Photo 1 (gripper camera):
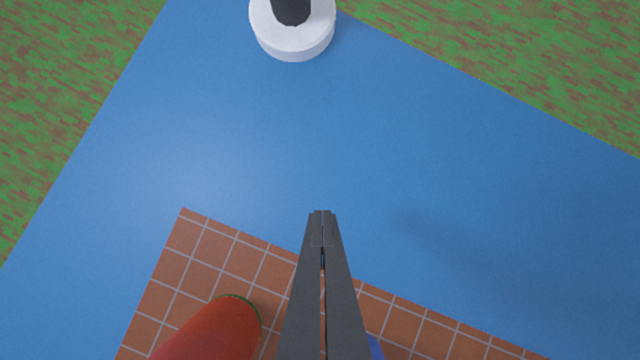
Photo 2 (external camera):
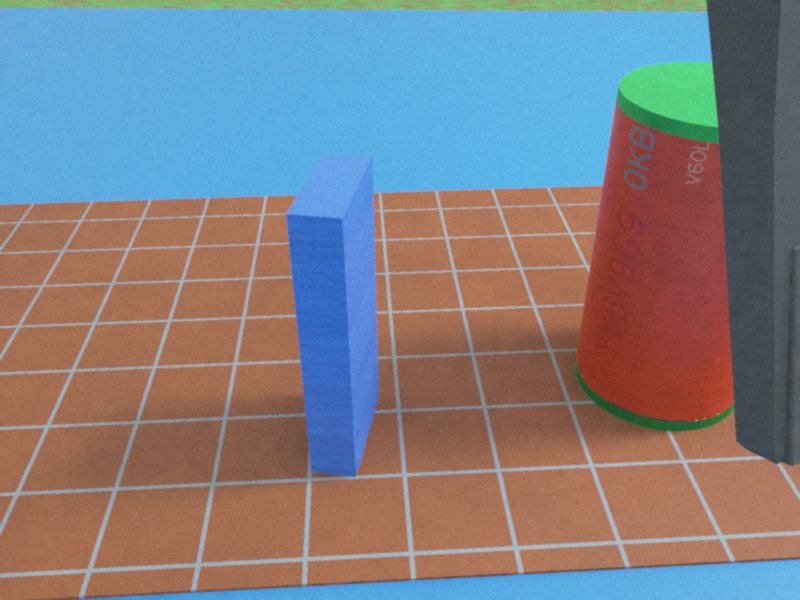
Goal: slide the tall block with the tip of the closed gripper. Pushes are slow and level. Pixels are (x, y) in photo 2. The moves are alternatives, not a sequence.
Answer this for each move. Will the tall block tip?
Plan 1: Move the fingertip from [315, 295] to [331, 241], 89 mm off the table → Yes
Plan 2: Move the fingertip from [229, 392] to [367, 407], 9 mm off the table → No
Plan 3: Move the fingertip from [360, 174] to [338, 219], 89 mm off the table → Yes
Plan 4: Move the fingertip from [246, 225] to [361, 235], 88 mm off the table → Yes
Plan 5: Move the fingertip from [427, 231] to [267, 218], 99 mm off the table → Yes
